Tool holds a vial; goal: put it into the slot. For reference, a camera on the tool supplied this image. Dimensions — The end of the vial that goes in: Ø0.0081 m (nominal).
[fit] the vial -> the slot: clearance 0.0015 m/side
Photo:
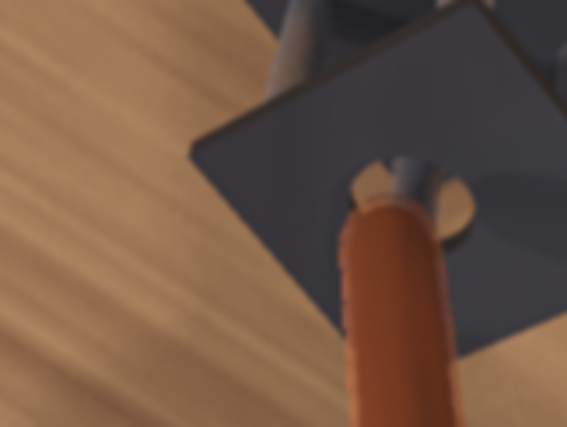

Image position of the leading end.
(387, 207)

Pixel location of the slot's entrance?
(411, 209)

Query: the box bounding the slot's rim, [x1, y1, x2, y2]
[349, 157, 475, 259]

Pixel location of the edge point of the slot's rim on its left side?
(349, 196)

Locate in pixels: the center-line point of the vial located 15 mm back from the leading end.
(402, 372)

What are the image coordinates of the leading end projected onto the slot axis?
(406, 252)

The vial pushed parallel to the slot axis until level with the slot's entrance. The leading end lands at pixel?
(393, 165)

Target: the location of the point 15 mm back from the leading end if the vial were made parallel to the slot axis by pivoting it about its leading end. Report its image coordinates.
(367, 355)

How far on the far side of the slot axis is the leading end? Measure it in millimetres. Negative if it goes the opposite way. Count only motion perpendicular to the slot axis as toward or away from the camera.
-4.3

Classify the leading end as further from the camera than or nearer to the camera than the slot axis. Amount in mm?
nearer, 4.3 mm

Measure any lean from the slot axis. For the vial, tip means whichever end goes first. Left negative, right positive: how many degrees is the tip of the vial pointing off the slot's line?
-11°

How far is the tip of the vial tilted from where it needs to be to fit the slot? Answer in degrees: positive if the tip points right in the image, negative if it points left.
-11°

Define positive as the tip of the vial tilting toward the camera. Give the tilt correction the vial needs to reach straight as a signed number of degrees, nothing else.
-5

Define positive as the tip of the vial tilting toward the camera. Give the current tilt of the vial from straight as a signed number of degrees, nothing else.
5
